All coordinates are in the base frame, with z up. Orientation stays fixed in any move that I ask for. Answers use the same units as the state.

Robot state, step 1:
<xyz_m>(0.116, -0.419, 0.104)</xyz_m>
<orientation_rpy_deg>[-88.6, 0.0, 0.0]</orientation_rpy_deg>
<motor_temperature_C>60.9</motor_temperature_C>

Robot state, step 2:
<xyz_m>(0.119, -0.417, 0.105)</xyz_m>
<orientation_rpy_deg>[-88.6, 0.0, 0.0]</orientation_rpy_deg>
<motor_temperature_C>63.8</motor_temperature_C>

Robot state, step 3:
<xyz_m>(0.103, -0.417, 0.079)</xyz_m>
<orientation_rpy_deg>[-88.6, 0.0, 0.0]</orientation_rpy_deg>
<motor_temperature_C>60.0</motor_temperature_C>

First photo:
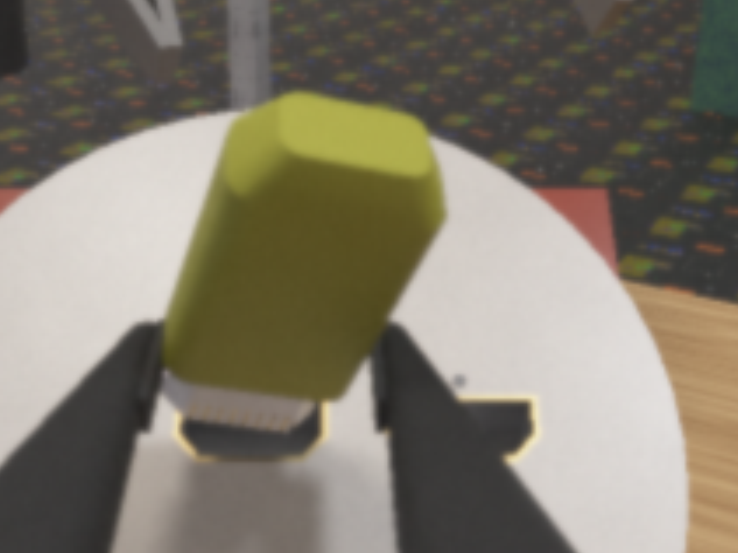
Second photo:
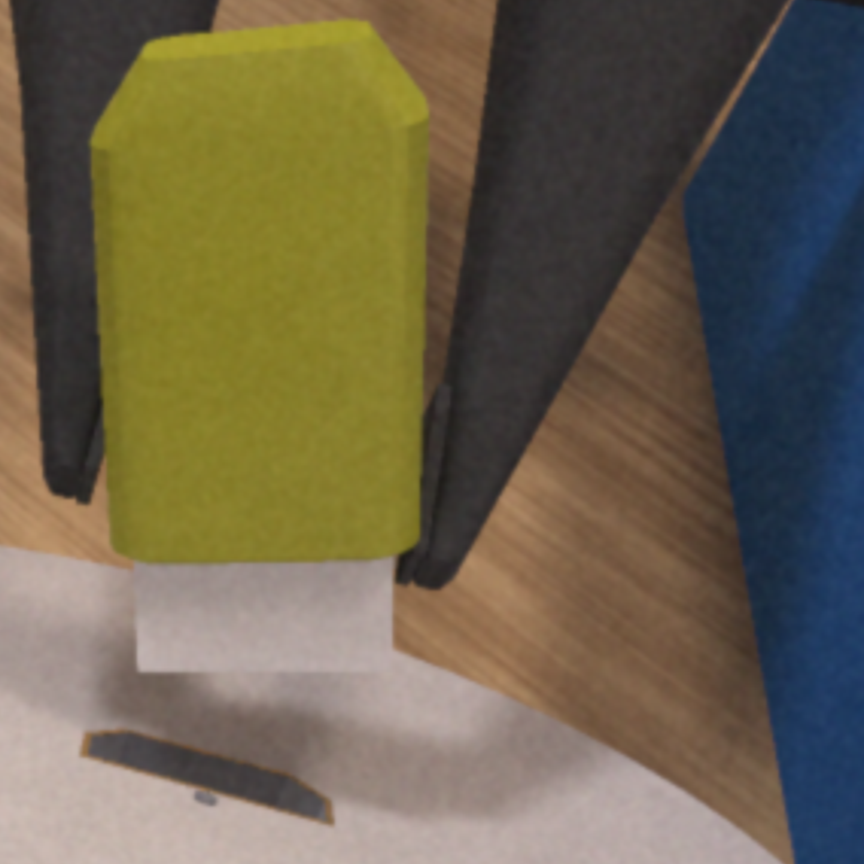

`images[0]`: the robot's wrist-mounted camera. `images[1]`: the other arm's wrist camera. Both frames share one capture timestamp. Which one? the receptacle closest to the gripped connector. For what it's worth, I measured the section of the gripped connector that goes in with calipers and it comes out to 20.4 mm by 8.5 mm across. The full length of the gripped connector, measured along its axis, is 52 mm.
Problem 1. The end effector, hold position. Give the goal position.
(0.103, -0.417, 0.079)
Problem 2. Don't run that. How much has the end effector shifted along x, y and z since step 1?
(-0.013, 0.002, -0.025)
